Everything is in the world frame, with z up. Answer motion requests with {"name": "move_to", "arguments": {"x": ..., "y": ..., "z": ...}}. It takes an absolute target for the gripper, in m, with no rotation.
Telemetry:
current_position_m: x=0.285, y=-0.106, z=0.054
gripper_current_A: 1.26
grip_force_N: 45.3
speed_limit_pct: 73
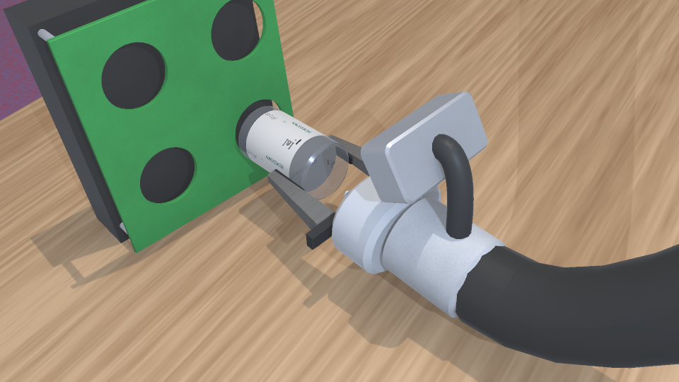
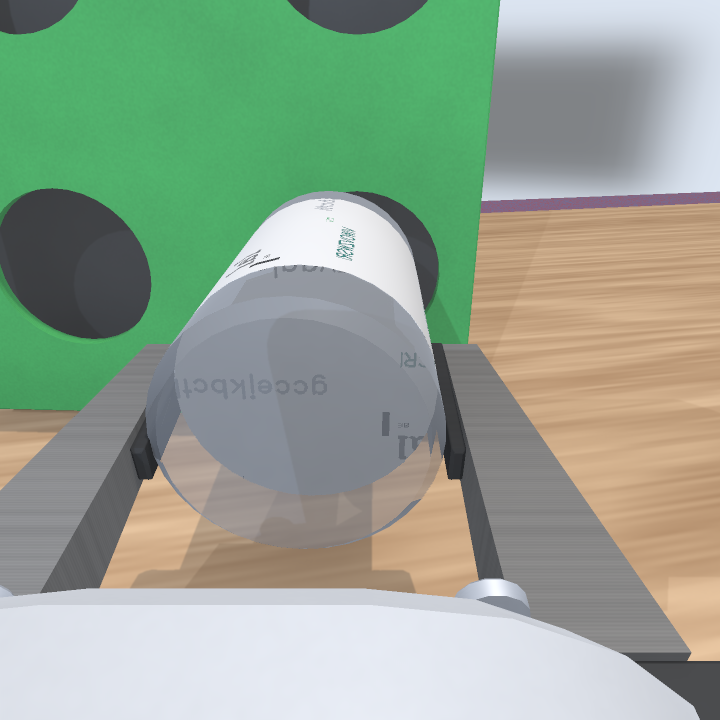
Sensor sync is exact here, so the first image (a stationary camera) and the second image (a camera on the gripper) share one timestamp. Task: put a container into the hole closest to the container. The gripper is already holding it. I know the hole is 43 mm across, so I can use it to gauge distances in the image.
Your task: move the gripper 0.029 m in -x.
{"name": "move_to", "arguments": {"x": 0.256, "y": -0.106, "z": 0.054}}
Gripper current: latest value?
1.26 A
